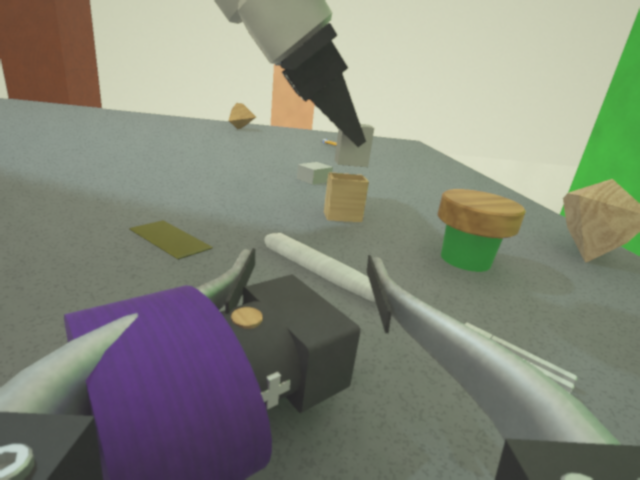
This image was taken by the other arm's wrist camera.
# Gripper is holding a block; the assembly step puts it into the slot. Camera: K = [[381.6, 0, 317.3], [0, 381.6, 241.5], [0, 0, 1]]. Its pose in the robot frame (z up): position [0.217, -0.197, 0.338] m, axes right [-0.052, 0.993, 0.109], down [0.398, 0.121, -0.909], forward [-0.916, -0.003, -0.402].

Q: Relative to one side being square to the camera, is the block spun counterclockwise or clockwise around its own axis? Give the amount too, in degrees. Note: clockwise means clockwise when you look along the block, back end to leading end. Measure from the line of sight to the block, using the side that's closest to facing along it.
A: Counterclockwise, 14 deg
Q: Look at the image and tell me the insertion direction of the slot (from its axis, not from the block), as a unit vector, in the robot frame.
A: [0.00, 0.00, -1.00]
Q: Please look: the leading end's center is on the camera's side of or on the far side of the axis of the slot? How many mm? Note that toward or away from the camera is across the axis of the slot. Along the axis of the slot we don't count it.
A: Hard to tell from this view: somewhere between 5 mm to the camera's side and 7 mm to the far side. A closer look or another angle would help.
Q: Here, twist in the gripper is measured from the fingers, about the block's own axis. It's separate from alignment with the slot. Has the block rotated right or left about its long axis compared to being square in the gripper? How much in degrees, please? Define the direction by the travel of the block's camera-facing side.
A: 0 deg
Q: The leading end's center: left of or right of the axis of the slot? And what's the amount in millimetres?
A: 0 mm
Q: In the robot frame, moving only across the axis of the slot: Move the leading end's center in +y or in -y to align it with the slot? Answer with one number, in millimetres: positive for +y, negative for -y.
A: 0
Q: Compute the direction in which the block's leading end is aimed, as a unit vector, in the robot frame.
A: [0.00, 0.00, -1.00]
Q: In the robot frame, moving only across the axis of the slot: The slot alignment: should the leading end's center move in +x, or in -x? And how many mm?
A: Hard to tell from this view: probably between 3 mm -x and 9 mm +x. A closer look or another angle would help.
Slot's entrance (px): (348,176)
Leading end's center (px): (351,163)
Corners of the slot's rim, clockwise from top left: (330,172), (361,175), (366,180), (334,178)
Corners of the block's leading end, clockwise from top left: (334,160), (363,162), (368,167), (337,164)
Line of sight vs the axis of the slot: 76 deg
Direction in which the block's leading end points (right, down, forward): [-0.11, 0.91, 0.40]
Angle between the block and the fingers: 42 deg
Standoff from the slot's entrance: 8 mm
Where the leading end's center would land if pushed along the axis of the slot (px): (349,176)
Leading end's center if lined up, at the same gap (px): (350,163)
